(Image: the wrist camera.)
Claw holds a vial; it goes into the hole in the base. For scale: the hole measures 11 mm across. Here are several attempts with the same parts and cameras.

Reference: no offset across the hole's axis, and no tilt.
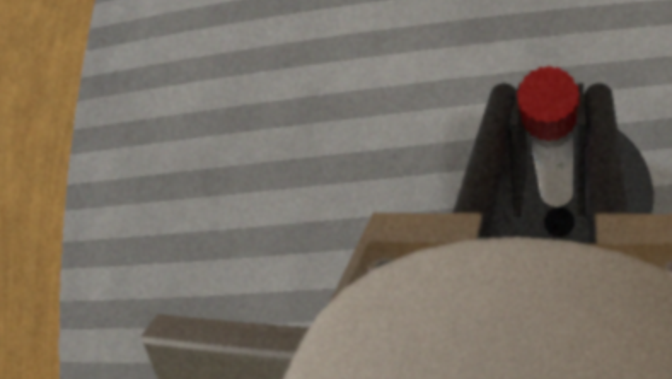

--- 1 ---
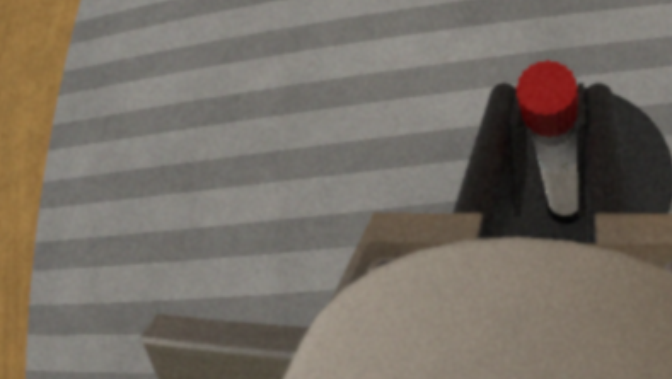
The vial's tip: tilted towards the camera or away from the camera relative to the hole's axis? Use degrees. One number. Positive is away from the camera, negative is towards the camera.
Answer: 0
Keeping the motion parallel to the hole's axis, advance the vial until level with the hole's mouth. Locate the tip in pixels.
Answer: (566, 206)

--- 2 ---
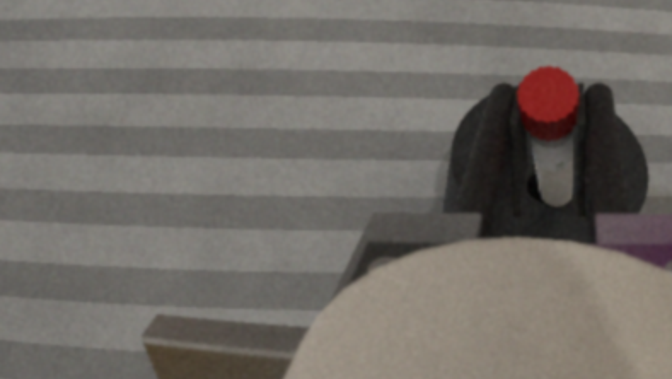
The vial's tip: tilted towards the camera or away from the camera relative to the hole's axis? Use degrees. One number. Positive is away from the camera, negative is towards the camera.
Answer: 21
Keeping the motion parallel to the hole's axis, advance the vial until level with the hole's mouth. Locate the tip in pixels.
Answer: (555, 194)

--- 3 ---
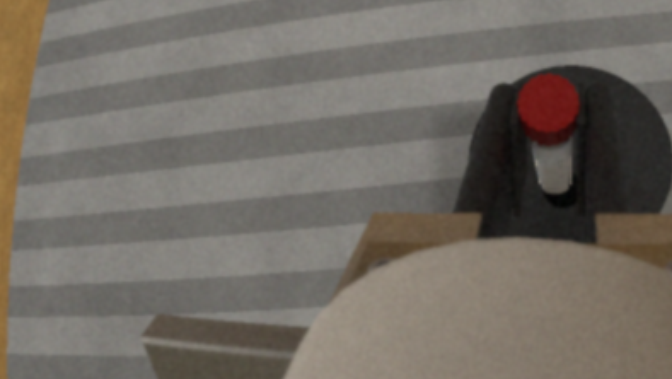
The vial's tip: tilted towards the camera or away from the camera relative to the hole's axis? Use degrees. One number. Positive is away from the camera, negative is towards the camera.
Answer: 5
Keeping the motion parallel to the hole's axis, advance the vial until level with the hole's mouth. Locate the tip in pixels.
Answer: (555, 178)

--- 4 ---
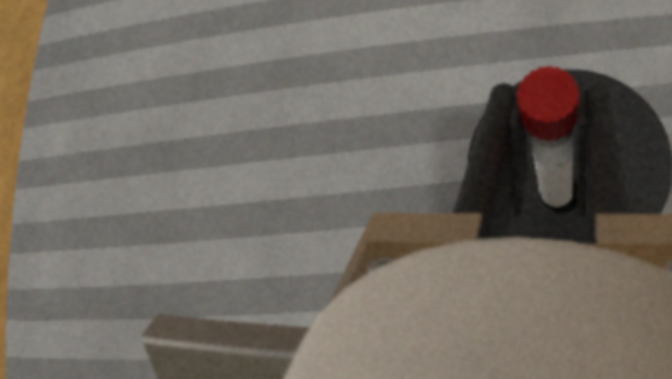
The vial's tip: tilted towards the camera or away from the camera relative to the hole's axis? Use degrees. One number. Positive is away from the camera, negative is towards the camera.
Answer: 0
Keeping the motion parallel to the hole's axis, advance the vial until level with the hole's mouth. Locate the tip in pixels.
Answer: (556, 191)

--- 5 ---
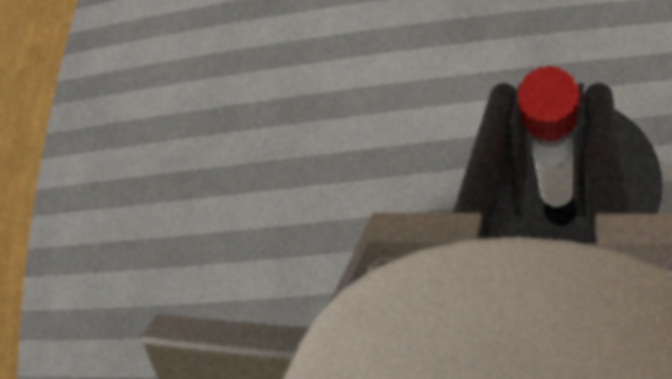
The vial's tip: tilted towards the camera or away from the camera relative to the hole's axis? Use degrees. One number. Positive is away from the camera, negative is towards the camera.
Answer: 6
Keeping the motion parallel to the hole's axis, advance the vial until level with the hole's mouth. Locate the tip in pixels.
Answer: (557, 212)

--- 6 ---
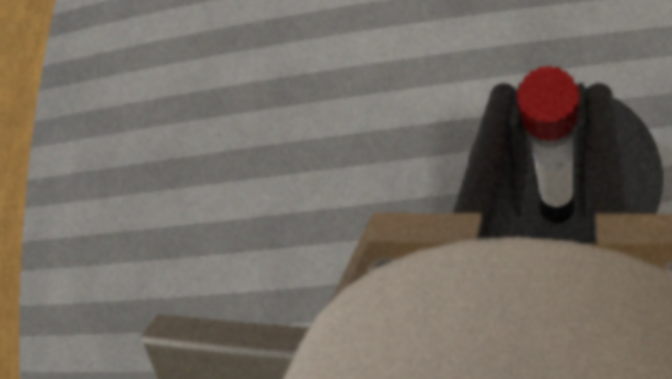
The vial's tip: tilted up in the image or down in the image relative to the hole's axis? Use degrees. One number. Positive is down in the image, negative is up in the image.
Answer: 0
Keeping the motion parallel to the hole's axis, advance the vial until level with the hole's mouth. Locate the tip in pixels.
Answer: (557, 200)

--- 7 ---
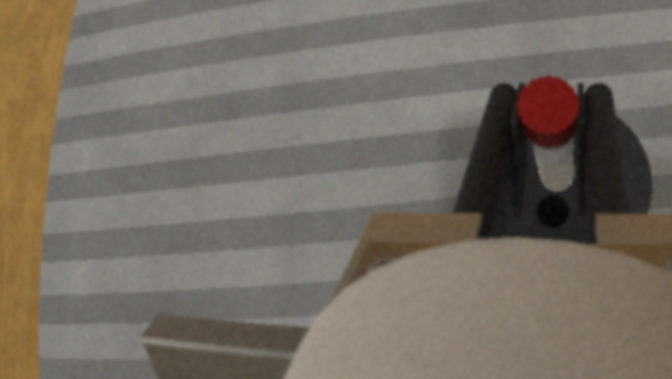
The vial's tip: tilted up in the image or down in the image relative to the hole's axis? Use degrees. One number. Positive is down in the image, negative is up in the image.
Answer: -5
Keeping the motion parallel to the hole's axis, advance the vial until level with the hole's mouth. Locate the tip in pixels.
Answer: (558, 198)
